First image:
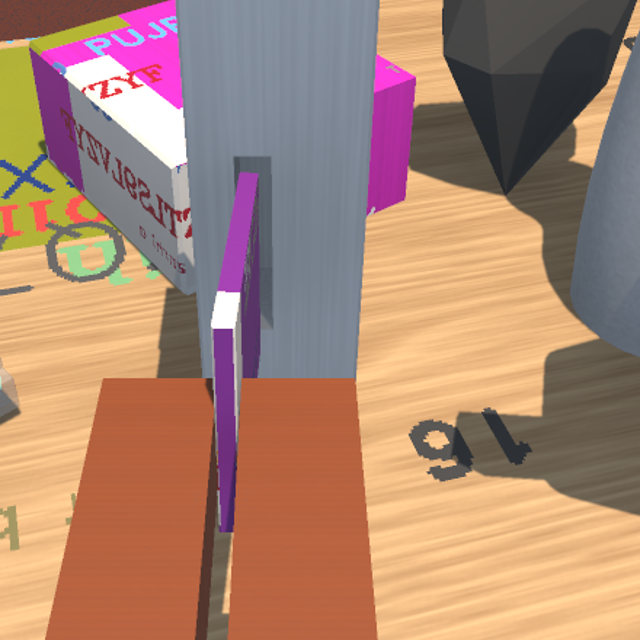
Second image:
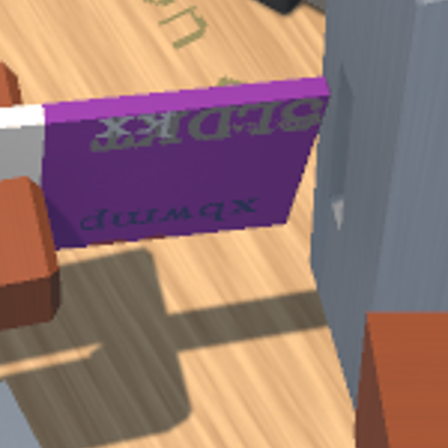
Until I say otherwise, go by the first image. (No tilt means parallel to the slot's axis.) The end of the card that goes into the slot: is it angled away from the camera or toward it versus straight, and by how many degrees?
Away from the camera, 9°
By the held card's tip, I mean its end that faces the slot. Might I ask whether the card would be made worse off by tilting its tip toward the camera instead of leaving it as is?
No
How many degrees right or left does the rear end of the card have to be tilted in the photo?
3° right.
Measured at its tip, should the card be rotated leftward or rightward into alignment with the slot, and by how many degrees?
Leftward, 3°
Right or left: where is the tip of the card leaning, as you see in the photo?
right
